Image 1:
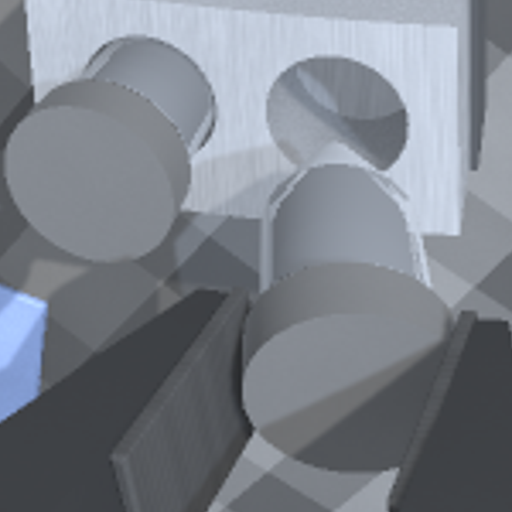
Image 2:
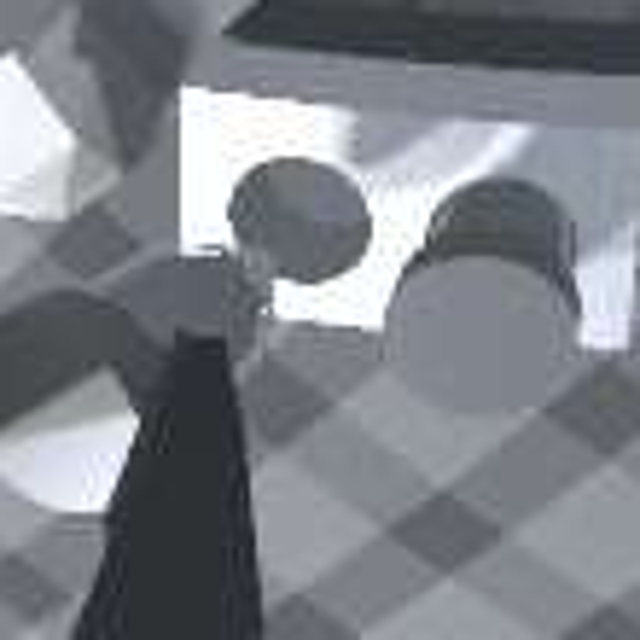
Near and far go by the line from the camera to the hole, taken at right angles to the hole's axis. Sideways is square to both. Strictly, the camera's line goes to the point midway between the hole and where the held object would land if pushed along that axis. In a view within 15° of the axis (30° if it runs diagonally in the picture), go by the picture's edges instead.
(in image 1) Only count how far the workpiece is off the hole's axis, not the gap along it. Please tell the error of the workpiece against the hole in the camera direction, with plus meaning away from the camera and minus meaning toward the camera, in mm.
-1 mm
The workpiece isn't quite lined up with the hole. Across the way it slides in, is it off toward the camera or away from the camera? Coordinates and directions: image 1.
toward
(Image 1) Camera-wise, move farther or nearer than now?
Farther
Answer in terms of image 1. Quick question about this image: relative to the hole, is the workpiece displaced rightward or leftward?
It's displaced rightward.
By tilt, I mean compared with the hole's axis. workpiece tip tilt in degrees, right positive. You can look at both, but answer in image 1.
-11.7
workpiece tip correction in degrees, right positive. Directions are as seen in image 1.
11.7
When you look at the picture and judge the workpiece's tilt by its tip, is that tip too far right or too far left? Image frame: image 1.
The tip is too far left.
